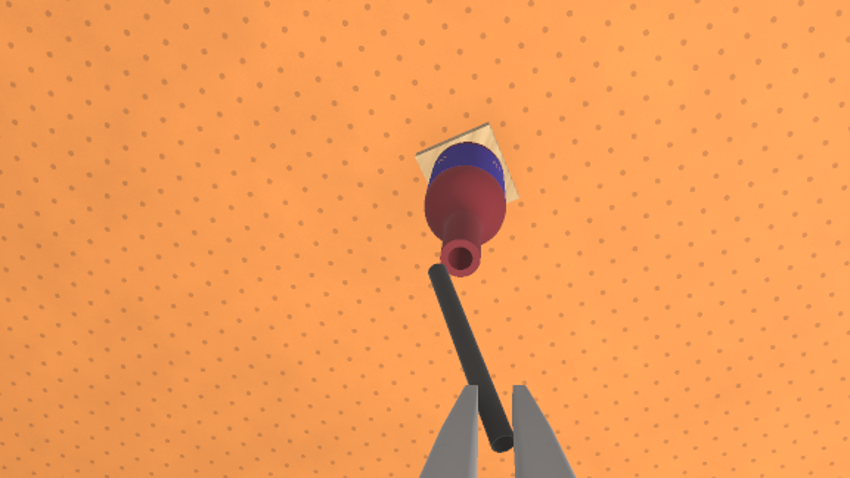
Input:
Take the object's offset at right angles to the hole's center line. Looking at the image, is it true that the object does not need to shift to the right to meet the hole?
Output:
No
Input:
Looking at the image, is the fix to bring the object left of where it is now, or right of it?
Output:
The fix is to bring it right.
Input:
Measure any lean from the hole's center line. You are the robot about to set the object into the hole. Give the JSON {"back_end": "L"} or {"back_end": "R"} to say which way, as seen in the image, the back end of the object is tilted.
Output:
{"back_end": "R"}
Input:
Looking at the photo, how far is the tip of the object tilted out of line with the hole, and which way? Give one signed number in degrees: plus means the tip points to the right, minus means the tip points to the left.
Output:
-17°
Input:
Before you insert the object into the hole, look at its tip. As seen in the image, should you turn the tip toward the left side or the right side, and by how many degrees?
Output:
The right side, 17 degrees
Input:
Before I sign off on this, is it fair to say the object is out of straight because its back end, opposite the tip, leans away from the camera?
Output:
Yes
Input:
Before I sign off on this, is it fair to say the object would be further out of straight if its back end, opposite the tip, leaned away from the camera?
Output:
Yes
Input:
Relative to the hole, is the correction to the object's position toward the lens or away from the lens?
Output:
Away from the lens
